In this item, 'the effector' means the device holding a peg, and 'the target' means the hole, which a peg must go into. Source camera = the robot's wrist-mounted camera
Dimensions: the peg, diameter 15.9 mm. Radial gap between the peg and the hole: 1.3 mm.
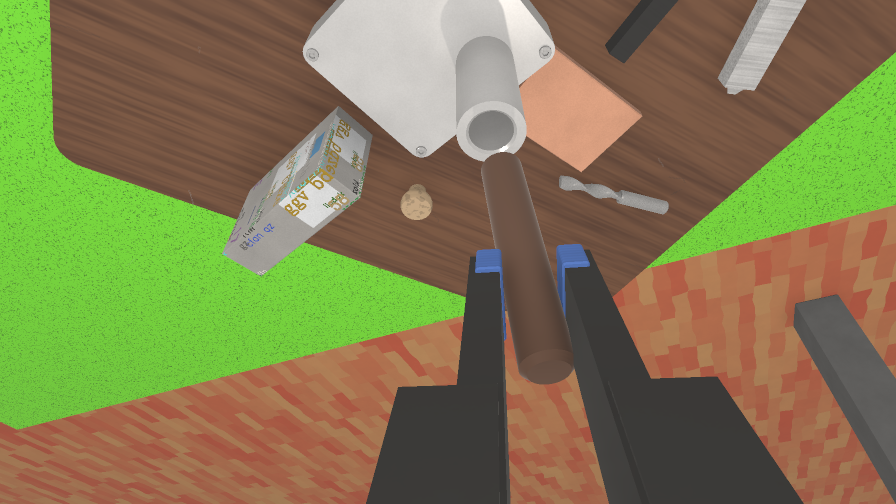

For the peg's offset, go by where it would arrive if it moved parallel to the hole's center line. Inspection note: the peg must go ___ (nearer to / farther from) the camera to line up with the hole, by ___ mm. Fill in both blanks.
Nearer to, 5.2 mm

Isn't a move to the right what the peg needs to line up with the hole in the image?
No

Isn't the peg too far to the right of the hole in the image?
Yes

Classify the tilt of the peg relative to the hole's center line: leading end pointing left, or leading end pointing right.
left

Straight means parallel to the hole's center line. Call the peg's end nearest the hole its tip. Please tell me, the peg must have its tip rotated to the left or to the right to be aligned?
To the right.
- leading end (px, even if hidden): (500, 166)
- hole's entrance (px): (491, 132)
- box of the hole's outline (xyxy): [468, 112, 514, 151]
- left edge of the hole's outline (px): (468, 135)
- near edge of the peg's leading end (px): (499, 153)
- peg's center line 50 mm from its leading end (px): (522, 256)
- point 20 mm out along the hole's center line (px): (494, 161)
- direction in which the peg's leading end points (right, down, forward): [-0.07, -0.70, 0.71]
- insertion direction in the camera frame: [0.01, -0.71, 0.71]

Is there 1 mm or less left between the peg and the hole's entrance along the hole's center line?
no
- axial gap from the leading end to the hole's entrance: 16.3 mm
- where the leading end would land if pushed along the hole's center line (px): (498, 142)
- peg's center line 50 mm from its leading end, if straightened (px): (510, 257)
